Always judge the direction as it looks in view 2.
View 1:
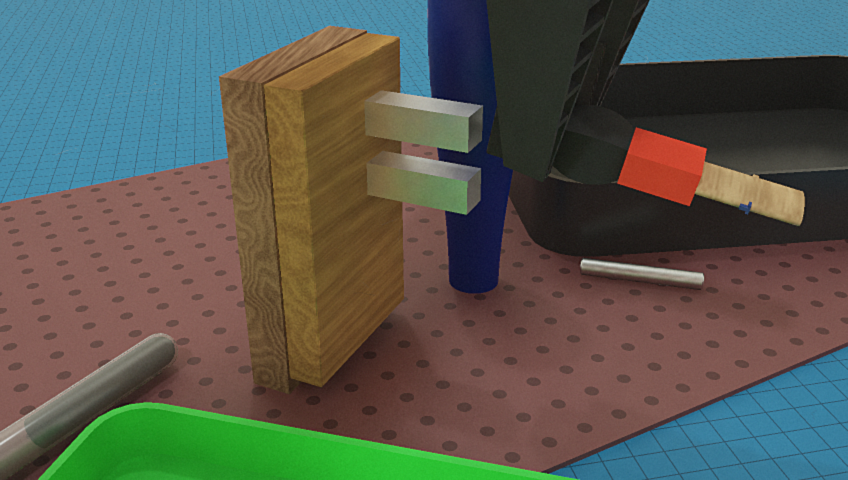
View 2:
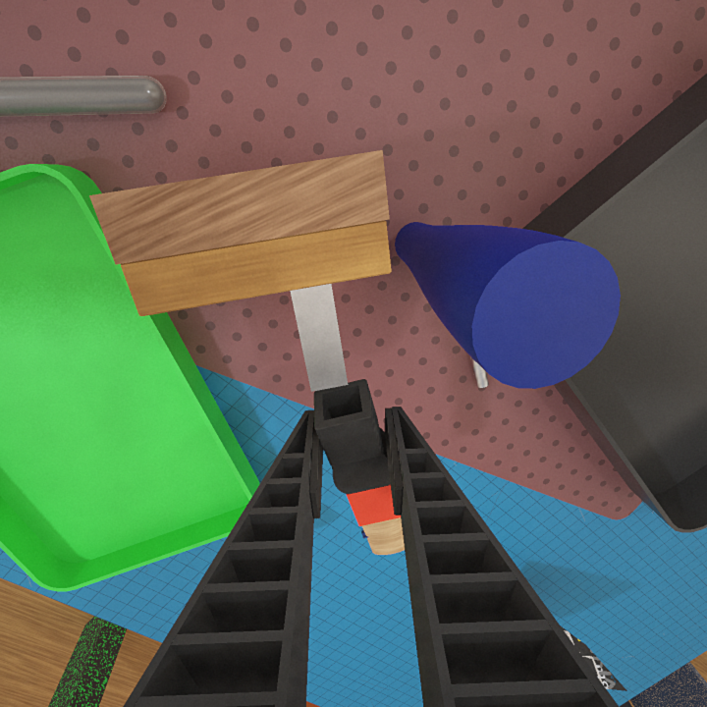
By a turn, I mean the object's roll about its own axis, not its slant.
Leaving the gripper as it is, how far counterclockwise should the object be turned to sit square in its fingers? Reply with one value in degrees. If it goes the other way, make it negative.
-4
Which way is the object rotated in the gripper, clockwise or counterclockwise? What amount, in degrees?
4° counterclockwise
